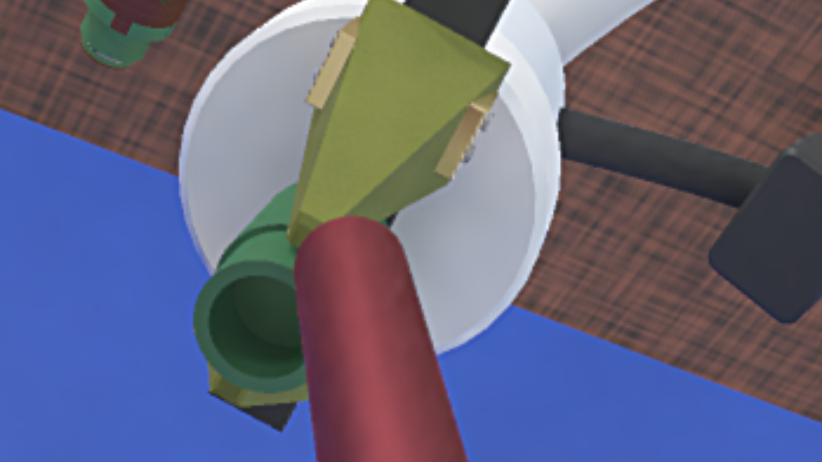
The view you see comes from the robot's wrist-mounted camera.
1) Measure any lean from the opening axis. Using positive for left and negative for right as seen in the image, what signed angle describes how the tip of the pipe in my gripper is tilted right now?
17.4°
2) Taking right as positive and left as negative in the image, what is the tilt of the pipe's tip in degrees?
-17.4°
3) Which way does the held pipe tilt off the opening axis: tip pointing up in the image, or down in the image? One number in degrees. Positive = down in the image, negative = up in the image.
-2.2
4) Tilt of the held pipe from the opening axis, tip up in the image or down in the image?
up
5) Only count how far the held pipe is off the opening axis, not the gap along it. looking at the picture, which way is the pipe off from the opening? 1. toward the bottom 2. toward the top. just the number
2
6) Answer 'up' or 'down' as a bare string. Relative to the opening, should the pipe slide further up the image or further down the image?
down
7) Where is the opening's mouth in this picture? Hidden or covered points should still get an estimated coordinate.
[262, 327]
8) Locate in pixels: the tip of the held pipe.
[350, 269]
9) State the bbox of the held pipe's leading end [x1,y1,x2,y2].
[293, 215, 407, 321]
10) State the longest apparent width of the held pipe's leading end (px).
114
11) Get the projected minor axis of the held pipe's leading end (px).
105
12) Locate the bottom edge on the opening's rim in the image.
[265, 378]
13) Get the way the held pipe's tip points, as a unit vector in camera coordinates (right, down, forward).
[-0.17, -0.35, 0.92]
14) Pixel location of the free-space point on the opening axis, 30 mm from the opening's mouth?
[209, 396]
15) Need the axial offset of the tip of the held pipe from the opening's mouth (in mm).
4.3
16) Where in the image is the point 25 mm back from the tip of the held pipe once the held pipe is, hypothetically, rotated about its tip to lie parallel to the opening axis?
[314, 322]
